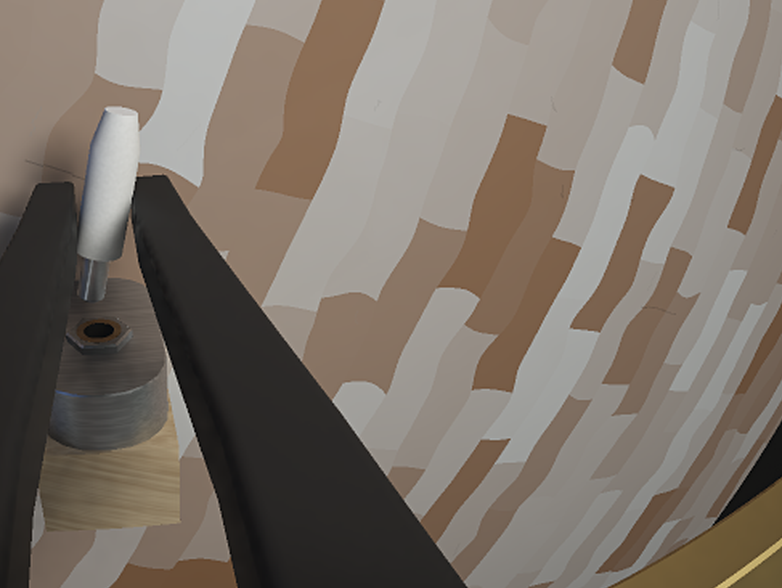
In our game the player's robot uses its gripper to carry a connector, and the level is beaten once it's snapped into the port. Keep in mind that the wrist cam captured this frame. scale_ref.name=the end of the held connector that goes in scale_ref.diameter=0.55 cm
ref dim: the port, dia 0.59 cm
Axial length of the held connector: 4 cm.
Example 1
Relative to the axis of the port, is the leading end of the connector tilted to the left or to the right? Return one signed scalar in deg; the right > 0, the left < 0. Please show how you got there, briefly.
Leading end at (90, 297)
30 mm back along its center line: (113, 160)
If it were straight, that would be at (78, 158)
The difference has a component of 34.4 px to the right
At about 5.34 px/mm, that's 34.4 / 5.34 = 6.4 mm
Its back end leans asin(6.4 / 30) = 12° that way, so its leading end points to the left
Answer: -12

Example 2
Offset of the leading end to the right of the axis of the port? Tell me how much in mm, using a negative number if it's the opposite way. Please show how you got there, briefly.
Leading end at (90, 297), port at (98, 330)
Gap along the axis ≈ 3.8 mm
Pushed straight in, it lands at (91, 313)
Its miss has a component of 5.9 px to the left
Scale that way ≈ 5.06 px/mm
Offset = 5.9 / 5.06 = 1.2 mm
Answer: -1.2

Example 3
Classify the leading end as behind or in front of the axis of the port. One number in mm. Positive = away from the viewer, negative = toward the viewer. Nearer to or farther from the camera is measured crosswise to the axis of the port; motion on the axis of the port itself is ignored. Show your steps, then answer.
Leading end at (90, 297), port at (98, 330)
Gap along the axis ≈ 3.8 mm
Pushed straight in, it lands at (91, 313)
Its miss has a component of 17.6 px away from the viewer
Scale that way ≈ 2.54 px/mm
Offset = 17.6 / 2.54 = 6.9 mm
Answer: 6.9
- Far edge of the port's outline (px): (98, 323)
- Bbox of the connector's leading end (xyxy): [80, 293, 99, 302]
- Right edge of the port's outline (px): (114, 329)
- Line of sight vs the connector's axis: 60 degrees
